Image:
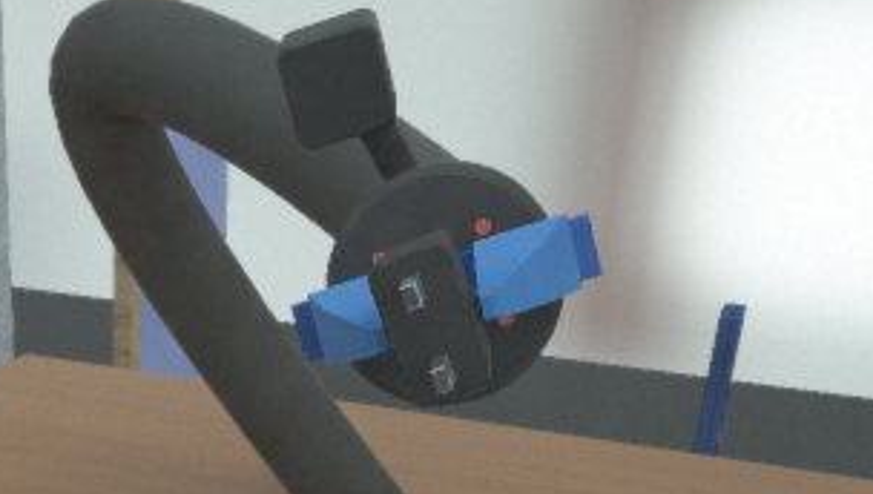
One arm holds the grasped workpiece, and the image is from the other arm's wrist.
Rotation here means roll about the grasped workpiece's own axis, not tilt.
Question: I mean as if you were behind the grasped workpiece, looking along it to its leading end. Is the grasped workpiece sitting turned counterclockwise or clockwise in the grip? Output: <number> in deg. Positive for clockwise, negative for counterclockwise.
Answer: 5

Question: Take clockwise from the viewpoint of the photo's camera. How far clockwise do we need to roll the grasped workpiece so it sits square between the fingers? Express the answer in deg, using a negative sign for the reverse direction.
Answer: 5

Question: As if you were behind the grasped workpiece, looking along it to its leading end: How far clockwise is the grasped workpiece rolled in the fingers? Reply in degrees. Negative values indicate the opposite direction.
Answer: 5
